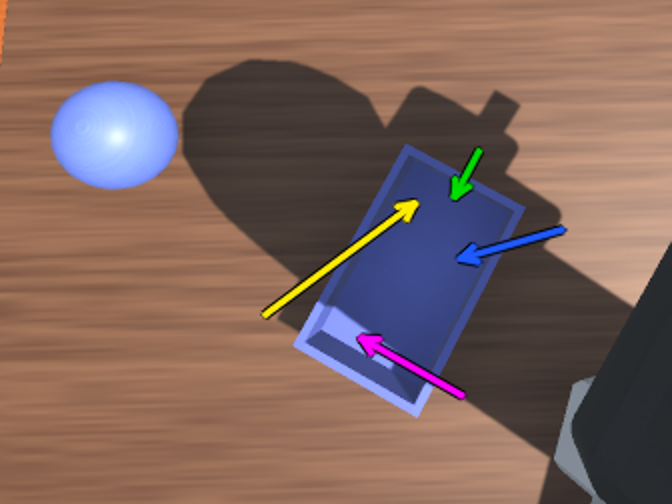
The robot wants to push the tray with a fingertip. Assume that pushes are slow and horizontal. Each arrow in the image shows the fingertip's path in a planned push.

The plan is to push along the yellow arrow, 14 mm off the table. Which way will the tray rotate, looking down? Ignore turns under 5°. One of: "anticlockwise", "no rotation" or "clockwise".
clockwise
